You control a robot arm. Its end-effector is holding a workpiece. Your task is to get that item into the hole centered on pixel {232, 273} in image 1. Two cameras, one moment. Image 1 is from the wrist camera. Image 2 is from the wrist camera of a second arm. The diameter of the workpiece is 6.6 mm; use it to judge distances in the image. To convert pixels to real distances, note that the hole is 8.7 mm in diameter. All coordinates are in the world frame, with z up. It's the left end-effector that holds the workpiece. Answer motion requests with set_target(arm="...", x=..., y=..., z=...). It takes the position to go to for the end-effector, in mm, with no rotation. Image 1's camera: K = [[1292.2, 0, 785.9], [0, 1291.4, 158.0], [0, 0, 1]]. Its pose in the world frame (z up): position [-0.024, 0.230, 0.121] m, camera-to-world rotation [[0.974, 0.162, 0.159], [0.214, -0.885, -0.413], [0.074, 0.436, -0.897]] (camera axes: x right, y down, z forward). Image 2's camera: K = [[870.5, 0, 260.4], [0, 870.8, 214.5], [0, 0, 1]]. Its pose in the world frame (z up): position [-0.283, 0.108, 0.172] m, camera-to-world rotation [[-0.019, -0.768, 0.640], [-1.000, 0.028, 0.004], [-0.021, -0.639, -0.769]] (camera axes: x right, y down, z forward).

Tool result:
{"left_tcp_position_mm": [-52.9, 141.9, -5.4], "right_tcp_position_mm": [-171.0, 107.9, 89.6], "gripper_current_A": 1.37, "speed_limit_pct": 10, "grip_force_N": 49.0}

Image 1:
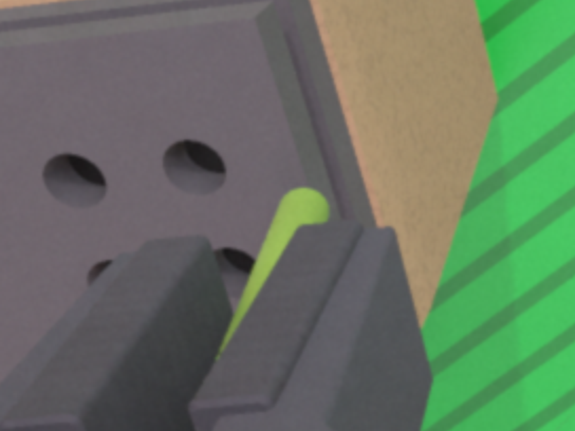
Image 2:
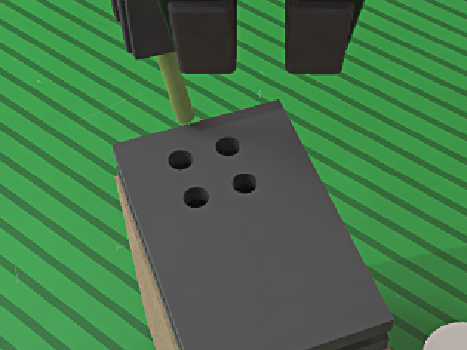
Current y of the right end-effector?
107.9
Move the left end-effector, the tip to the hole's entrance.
set_target(arm="left", x=-63.2, y=127.2, z=-9.3)
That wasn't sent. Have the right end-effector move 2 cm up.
set_target(arm="right", x=-171.0, y=107.9, z=109.6)
